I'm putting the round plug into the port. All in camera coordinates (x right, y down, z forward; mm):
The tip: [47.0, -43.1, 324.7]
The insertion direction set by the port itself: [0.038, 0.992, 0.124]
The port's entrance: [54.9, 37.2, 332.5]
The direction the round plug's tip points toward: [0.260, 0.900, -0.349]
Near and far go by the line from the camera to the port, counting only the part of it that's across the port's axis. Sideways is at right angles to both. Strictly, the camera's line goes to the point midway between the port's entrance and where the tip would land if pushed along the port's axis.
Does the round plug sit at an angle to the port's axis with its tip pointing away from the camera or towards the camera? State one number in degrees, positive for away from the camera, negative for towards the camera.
-26
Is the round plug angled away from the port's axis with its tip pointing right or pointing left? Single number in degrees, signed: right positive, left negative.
17
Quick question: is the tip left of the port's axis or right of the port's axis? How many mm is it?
5.1 mm left
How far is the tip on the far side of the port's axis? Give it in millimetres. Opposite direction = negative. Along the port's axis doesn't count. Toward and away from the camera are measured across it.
1.4
